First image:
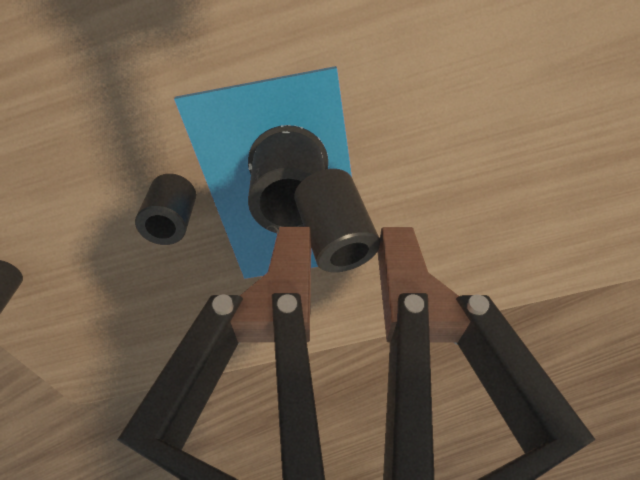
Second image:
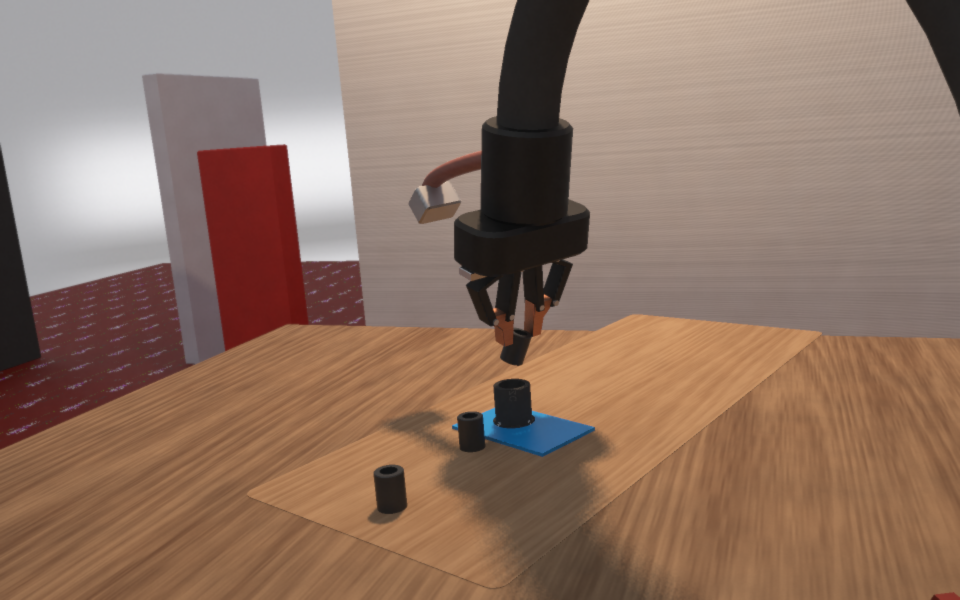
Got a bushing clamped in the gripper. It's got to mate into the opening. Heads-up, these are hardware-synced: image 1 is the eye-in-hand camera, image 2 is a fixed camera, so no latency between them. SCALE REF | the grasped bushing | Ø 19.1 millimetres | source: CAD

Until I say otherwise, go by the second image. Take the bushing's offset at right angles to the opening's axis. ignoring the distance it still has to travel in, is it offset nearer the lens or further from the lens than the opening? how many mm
further from the lens, 18 mm
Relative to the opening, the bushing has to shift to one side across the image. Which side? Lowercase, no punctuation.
left
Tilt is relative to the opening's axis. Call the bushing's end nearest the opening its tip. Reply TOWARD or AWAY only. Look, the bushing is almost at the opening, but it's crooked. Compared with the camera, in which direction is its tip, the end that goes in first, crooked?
AWAY
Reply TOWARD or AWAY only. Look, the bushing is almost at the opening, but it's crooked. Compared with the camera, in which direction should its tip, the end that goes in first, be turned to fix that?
TOWARD
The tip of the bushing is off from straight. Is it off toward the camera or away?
away
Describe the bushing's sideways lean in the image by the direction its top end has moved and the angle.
Right, 21°
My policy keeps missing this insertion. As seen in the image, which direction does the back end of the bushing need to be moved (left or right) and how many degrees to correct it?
Left, 21 degrees
